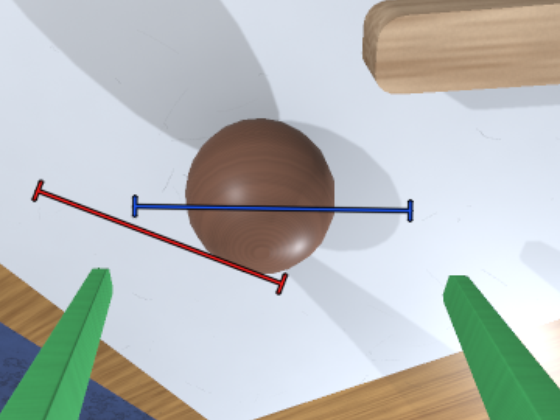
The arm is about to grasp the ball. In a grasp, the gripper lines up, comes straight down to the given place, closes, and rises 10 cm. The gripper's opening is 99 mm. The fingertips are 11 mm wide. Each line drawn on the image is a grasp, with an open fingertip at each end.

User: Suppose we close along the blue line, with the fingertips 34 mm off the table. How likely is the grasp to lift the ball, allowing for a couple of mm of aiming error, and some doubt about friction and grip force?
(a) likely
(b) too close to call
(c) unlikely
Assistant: a
